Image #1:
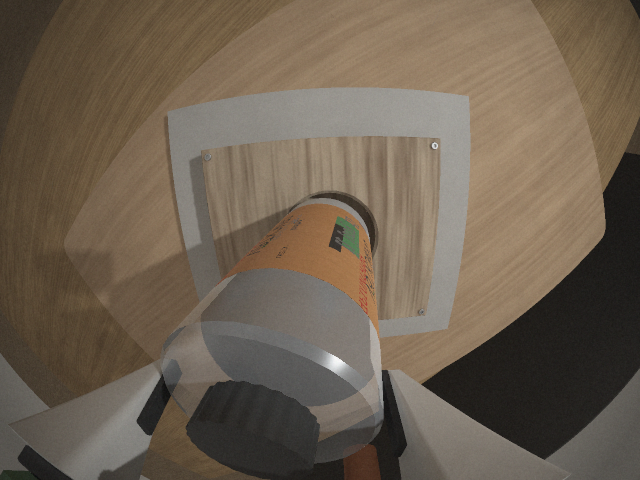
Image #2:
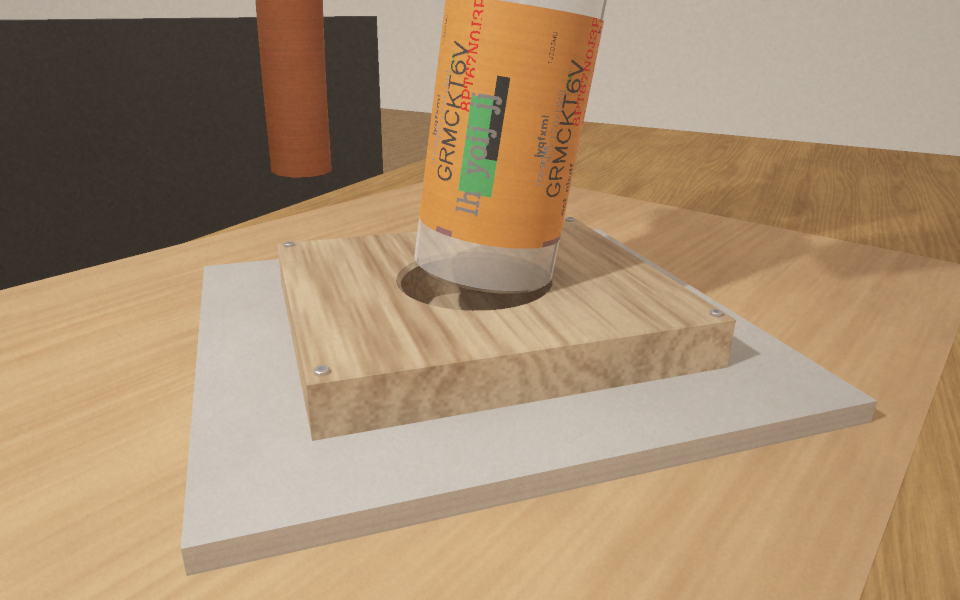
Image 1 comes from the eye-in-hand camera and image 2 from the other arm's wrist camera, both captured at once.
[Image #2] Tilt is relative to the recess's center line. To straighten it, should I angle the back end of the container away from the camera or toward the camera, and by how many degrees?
Toward the camera, 2 degrees
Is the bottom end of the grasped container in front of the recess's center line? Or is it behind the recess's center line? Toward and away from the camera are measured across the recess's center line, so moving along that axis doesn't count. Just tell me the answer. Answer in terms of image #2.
Behind
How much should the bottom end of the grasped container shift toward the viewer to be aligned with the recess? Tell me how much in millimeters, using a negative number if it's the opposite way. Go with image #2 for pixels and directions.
1
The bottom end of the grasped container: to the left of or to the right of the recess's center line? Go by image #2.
Right
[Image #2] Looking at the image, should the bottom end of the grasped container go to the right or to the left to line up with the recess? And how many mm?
4 mm left
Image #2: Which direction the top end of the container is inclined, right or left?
It is inclined to the right.
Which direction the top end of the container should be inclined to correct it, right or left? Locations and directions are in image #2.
It should be inclined to the left.
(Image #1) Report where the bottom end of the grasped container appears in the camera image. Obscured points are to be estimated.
(324, 241)
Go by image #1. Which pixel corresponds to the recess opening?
(329, 239)
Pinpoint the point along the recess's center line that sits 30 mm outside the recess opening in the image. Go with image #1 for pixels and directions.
(331, 256)
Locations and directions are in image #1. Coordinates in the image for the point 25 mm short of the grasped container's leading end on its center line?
(319, 256)
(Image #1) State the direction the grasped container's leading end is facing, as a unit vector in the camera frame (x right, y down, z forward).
[0.13, -0.33, 0.93]
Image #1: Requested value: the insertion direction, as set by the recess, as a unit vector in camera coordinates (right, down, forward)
[0.00, -0.33, 0.94]
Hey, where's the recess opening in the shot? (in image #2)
(474, 278)
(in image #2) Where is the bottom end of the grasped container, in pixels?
(482, 268)
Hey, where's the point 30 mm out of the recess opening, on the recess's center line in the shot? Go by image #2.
(475, 213)
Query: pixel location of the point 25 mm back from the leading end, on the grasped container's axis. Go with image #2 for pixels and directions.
(491, 214)
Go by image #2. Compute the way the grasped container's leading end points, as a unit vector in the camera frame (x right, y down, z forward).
[-0.15, 0.92, 0.36]
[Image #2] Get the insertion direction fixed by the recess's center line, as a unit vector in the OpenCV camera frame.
[-0.02, 0.91, 0.40]
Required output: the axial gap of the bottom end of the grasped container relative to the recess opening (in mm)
4
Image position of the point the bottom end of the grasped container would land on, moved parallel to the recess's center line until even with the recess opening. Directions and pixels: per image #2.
(482, 277)
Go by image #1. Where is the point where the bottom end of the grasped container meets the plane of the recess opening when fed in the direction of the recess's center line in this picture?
(324, 239)
